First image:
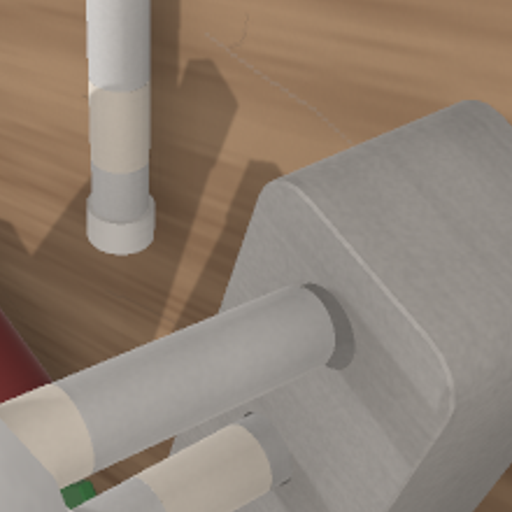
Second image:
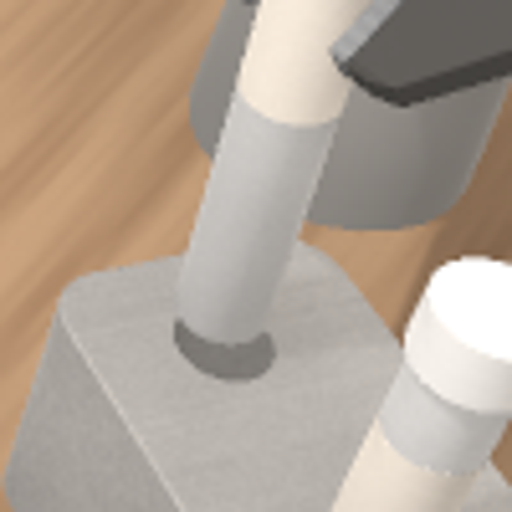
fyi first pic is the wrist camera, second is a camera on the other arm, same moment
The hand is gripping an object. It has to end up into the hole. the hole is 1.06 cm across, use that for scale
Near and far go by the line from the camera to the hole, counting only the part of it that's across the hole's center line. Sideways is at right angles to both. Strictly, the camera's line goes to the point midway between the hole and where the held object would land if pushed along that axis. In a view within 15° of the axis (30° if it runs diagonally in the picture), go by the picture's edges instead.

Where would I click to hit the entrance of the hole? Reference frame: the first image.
(323, 326)
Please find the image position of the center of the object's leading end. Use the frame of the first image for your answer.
(309, 324)
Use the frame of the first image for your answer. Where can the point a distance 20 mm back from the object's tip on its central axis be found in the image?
(159, 390)
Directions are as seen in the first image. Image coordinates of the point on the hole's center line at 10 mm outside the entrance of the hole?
(254, 361)
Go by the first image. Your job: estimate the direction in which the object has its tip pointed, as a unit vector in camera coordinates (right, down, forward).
[0.78, -0.37, 0.51]
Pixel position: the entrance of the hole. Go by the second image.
(224, 342)
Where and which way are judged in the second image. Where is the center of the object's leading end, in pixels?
(219, 313)
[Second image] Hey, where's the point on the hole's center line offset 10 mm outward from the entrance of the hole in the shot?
(250, 277)
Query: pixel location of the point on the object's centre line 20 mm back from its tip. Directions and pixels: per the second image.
(264, 173)
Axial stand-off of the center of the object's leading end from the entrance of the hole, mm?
3 mm
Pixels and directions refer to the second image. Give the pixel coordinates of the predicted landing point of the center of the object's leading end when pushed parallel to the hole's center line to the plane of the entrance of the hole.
(213, 329)
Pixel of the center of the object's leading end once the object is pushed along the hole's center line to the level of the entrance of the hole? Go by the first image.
(326, 315)
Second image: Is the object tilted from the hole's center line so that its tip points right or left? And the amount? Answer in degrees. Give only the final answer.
3 deg right
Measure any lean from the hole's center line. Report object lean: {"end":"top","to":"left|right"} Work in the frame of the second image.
{"end":"top","to":"left"}
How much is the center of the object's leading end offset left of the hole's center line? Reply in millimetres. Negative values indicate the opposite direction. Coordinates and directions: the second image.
1
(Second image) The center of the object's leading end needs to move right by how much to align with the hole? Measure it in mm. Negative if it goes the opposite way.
1
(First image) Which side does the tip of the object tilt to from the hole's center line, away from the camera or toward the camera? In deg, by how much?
1 deg away
